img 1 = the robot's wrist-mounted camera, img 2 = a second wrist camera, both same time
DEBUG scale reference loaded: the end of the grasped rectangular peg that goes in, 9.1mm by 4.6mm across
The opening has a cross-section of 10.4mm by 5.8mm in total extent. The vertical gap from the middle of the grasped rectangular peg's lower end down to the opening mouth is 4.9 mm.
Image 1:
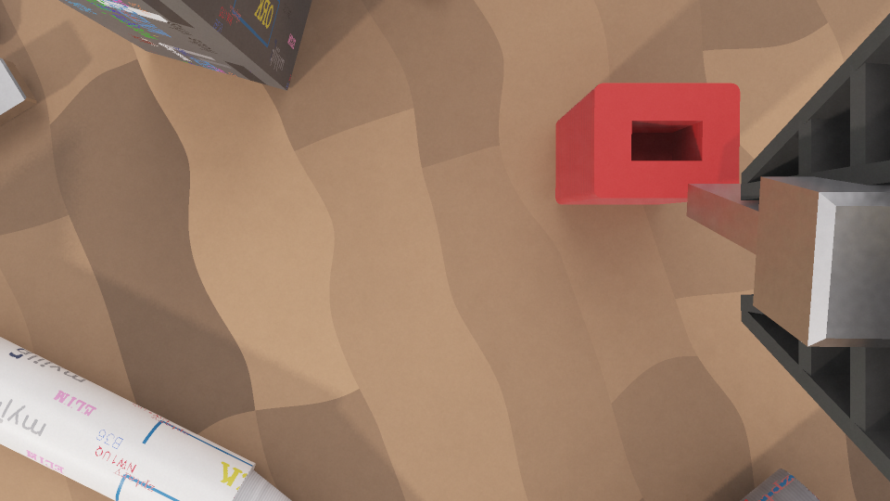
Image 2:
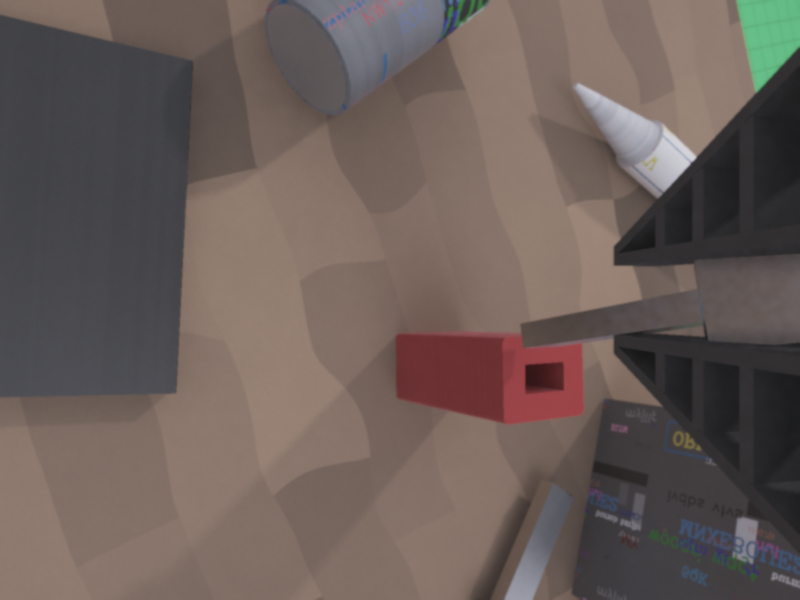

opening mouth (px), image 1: [667, 140]
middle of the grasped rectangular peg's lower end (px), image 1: [719, 199]
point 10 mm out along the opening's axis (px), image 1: [687, 133]
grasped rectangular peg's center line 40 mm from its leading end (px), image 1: [837, 248]
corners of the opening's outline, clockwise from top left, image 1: [631, 120], [702, 120], [702, 160], [631, 160]
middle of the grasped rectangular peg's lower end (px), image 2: [537, 335]
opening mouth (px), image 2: [544, 377]
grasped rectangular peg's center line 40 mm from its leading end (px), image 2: [753, 299]
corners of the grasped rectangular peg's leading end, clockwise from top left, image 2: [518, 323], [553, 323], [556, 346], [521, 348]
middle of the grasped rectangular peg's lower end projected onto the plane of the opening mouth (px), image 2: [520, 334]
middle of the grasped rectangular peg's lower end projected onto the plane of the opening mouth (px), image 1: [708, 200]
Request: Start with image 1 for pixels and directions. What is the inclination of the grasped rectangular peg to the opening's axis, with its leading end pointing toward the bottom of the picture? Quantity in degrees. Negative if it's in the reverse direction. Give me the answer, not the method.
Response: -7
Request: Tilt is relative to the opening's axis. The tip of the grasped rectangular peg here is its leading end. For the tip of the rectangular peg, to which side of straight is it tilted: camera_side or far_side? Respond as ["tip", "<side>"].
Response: ["tip", "far_side"]
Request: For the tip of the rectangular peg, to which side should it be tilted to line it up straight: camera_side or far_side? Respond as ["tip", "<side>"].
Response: ["tip", "camera_side"]
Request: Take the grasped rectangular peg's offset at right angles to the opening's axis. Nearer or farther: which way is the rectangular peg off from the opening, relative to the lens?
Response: Farther
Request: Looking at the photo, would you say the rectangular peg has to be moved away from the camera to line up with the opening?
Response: No
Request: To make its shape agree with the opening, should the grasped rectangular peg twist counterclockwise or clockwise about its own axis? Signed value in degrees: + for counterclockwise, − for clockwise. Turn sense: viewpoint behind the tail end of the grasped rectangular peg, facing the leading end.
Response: 0
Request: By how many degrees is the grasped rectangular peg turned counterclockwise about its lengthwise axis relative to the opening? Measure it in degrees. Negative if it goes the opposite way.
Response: 0
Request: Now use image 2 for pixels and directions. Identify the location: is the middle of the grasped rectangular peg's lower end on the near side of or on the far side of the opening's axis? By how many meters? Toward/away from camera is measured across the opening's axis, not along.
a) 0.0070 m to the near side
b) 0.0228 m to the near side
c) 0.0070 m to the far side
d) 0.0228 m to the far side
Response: a
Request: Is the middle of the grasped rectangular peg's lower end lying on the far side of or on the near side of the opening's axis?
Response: near side
